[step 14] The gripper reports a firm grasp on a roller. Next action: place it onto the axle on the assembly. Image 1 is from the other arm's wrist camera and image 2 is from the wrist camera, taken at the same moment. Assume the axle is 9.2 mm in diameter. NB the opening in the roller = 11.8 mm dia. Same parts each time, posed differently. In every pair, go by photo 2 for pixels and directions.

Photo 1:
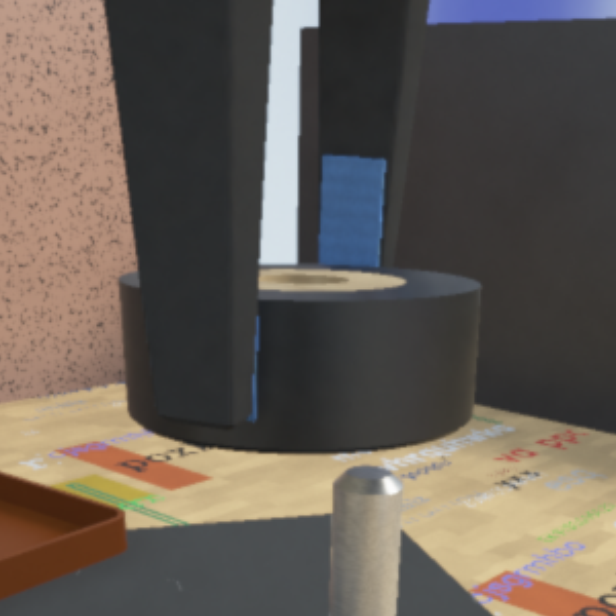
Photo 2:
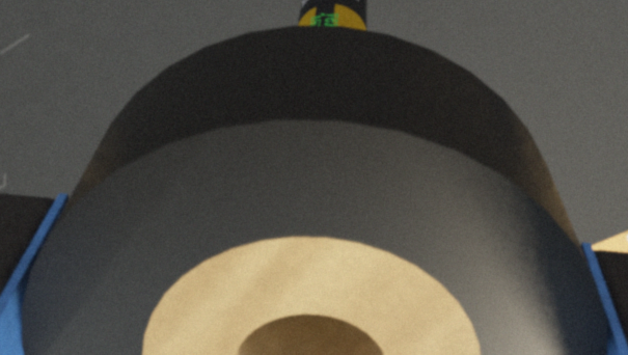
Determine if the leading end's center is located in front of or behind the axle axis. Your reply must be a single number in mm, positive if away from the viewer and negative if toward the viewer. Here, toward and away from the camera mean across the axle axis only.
-9.4
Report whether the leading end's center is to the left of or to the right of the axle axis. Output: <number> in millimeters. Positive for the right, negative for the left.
+0.4
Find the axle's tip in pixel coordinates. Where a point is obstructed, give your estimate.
[311, 265]

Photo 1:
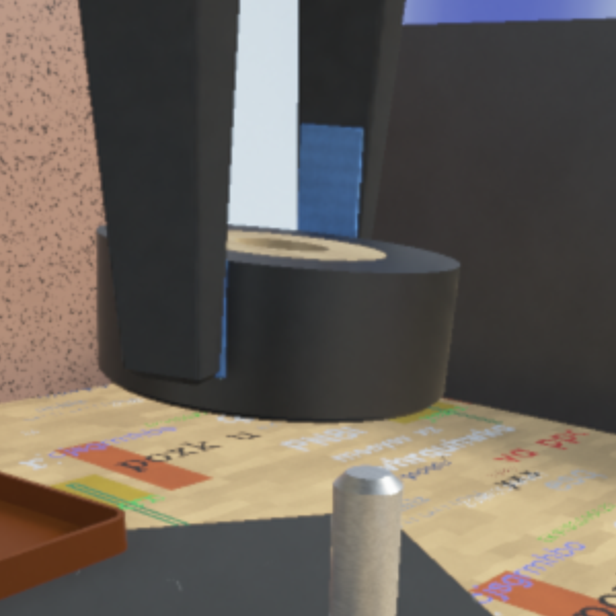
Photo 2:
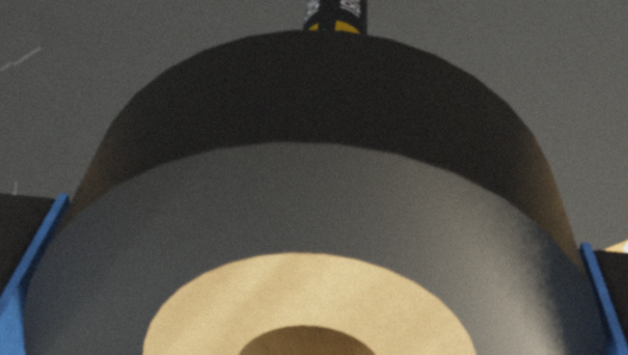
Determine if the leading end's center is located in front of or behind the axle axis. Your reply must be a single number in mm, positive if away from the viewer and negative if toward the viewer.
-13.6
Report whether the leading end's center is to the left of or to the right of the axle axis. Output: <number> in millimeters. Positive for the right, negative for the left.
+0.6
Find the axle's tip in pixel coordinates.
[310, 269]

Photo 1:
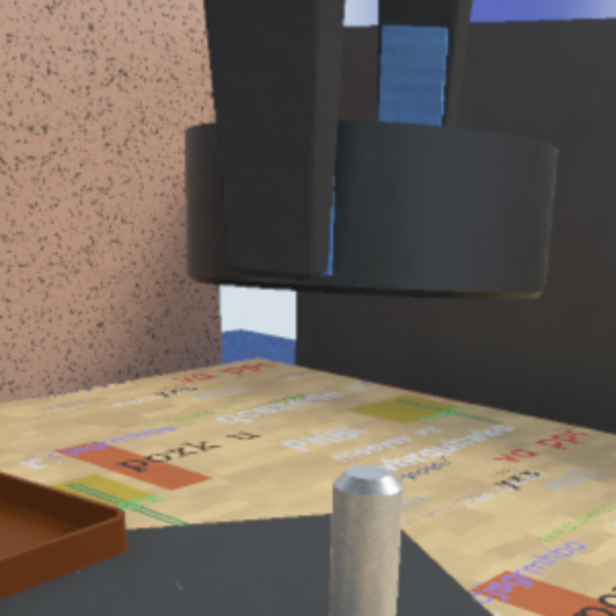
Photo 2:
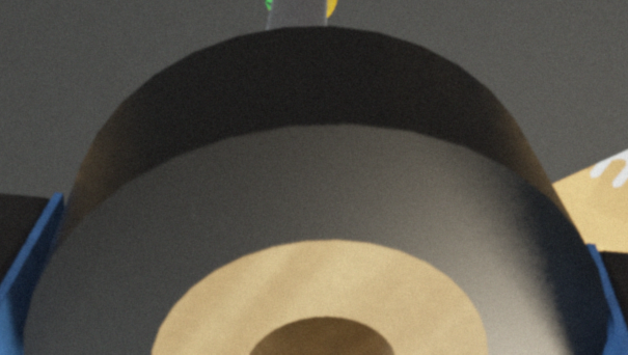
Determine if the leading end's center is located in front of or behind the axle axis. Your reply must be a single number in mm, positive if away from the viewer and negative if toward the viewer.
-2.6
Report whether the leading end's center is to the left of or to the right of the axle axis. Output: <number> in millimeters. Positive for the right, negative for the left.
+3.6
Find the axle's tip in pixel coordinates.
[284, 130]

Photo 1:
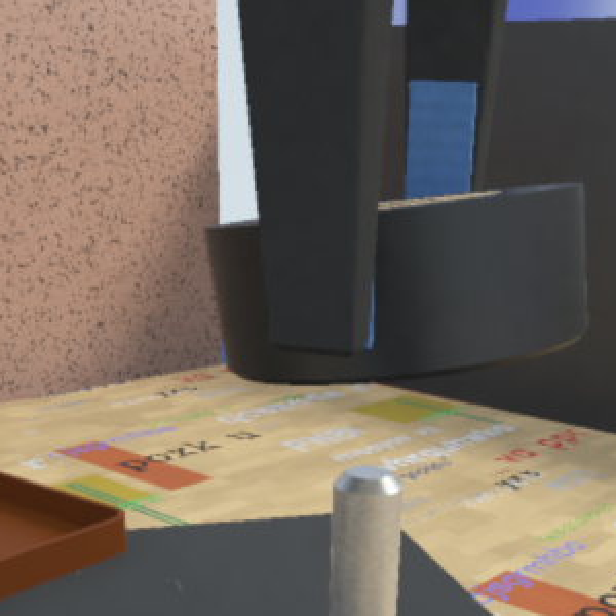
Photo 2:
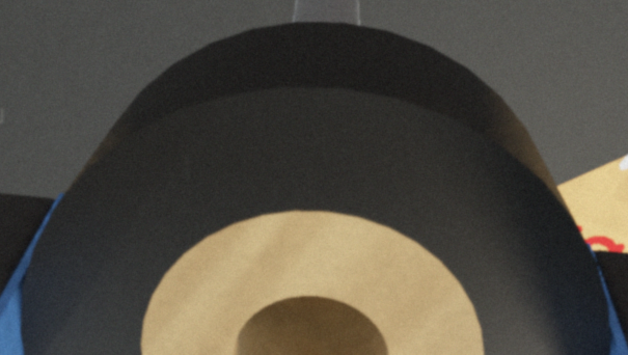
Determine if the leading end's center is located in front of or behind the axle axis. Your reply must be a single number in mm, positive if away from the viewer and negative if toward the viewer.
+3.8
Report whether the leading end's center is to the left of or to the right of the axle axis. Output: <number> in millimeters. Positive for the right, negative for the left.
+0.5
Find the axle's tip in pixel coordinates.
[320, 118]
